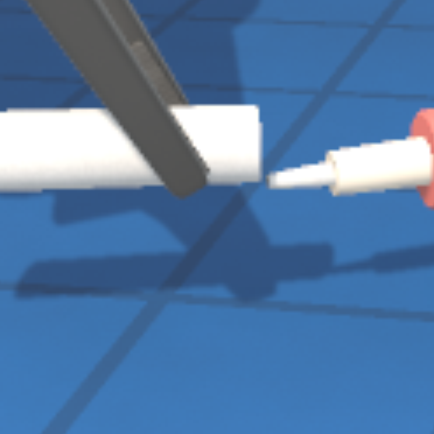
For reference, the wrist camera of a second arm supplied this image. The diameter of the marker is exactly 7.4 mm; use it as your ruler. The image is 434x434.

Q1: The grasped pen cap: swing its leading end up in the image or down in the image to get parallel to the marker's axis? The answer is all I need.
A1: up
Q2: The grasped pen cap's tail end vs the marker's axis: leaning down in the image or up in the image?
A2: up
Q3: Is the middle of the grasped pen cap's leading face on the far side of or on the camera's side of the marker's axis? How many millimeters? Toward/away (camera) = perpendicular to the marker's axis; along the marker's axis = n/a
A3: Unclear from this view: somewhere between 6.0 mm to the camera's side and 5.0 mm to the far side. A closer look or another angle would help.
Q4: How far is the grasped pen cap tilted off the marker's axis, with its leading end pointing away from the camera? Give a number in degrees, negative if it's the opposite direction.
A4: -9
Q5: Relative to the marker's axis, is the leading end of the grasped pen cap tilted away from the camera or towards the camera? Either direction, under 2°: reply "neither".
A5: towards
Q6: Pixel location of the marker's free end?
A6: (268, 182)
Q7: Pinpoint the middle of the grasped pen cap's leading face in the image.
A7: (258, 143)
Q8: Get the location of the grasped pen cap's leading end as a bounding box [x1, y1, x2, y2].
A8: [256, 104, 261, 182]
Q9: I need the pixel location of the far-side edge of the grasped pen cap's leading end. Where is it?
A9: (256, 144)
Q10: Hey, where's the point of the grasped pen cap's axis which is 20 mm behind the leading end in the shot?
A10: (118, 147)
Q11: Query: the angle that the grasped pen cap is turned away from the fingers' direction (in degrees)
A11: 61
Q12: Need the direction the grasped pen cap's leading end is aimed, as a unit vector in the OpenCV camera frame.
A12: [0.99, -0.04, 0.15]
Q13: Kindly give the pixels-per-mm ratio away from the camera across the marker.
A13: 1.4
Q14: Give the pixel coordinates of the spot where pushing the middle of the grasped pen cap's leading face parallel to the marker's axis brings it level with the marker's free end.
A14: (266, 142)
